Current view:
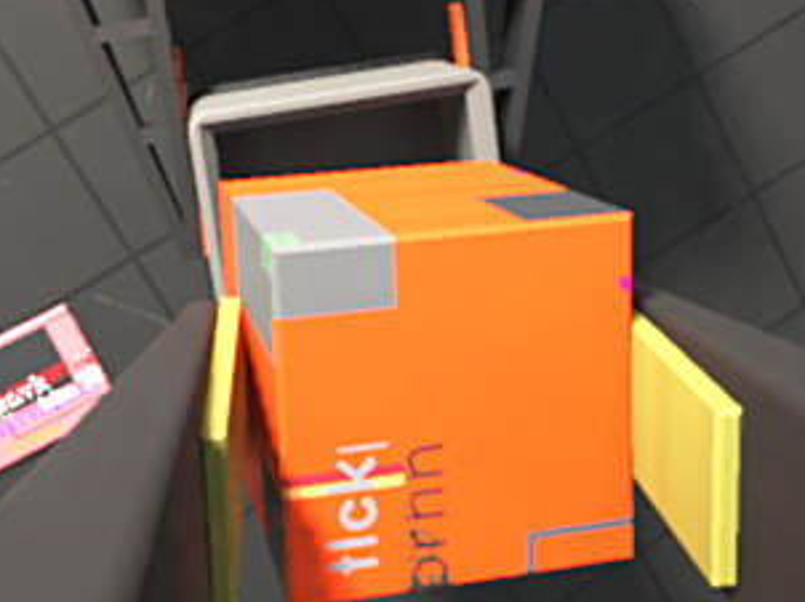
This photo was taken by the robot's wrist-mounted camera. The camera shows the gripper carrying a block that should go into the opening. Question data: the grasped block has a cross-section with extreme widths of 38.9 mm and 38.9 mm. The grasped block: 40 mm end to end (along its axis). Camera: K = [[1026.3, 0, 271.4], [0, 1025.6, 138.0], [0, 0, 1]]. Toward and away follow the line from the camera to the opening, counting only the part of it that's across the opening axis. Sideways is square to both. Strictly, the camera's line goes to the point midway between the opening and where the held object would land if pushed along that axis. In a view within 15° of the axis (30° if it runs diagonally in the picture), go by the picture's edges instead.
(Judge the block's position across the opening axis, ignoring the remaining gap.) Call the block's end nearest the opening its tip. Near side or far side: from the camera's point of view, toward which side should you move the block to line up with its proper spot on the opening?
Near side
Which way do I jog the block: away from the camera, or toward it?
toward
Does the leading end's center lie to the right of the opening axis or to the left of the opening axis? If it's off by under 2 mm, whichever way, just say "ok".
left
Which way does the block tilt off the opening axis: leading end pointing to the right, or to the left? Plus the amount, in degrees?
6° left
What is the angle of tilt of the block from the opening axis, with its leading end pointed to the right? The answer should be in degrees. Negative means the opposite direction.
-6
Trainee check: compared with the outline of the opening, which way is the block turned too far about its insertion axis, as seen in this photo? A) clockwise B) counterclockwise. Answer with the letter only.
A
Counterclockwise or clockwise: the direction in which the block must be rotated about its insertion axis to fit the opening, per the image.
counterclockwise
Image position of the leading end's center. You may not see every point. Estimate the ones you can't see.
[362, 305]
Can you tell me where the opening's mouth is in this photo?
[359, 239]
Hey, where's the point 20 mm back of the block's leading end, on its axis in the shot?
[404, 349]
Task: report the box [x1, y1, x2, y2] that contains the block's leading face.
[224, 164, 490, 446]
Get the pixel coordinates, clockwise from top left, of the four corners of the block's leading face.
[224, 186], [484, 164], [490, 415], [240, 446]
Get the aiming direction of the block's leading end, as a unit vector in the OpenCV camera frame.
[-0.17, -0.12, 0.98]
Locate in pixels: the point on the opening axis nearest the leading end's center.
[384, 279]
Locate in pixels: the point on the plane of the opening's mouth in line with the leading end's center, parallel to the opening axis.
[340, 262]
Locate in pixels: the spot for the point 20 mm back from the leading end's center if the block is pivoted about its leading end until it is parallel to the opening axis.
[387, 353]
